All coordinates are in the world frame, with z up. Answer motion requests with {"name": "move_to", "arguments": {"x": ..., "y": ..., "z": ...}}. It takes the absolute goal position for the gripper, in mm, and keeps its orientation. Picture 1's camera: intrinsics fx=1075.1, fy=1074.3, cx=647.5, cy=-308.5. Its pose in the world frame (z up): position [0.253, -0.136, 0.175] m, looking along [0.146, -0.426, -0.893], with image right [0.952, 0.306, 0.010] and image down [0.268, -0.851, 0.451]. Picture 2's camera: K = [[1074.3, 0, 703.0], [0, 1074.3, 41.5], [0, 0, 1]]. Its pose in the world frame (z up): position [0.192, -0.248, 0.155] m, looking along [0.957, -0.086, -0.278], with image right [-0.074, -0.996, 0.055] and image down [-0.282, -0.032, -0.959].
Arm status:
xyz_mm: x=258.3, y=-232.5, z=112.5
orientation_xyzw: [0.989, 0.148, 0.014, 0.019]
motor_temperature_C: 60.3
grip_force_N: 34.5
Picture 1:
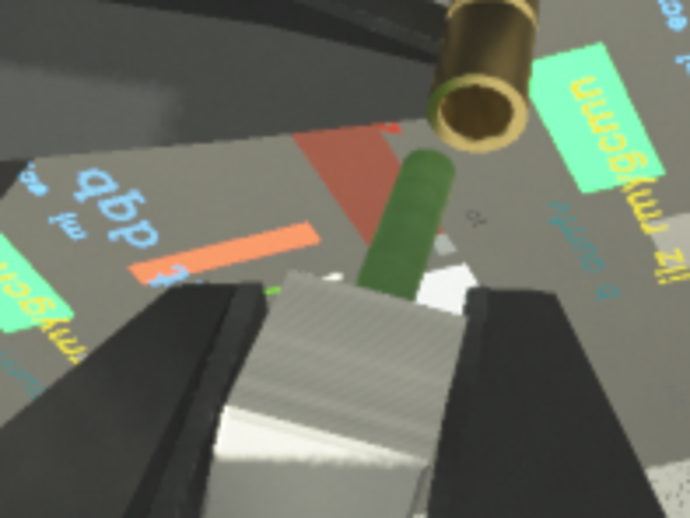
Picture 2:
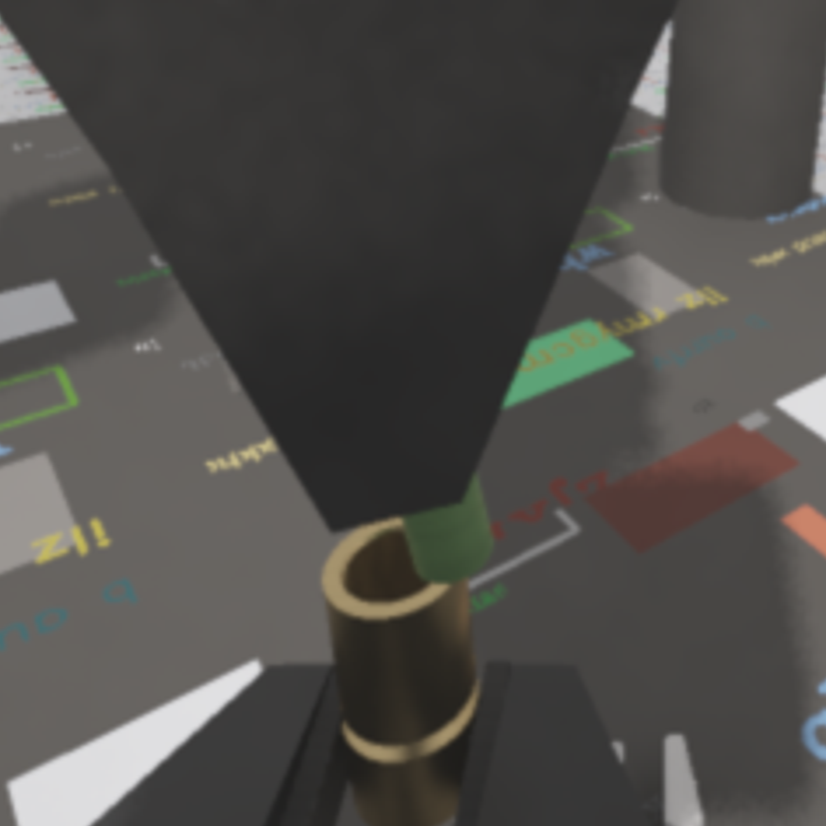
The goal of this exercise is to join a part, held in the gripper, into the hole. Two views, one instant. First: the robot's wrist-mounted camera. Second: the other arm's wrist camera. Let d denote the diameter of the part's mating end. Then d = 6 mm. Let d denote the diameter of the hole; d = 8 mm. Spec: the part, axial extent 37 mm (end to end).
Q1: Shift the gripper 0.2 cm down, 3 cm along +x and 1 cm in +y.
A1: {"name": "move_to", "arguments": {"x": 288.3, "y": -222.5, "z": 110.5}}

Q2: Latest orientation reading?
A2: [0.989, 0.148, 0.014, 0.019]

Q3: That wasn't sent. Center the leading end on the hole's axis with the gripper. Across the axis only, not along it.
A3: {"name": "move_to", "arguments": {"x": 261.8, "y": -227.0, "z": 112.2}}
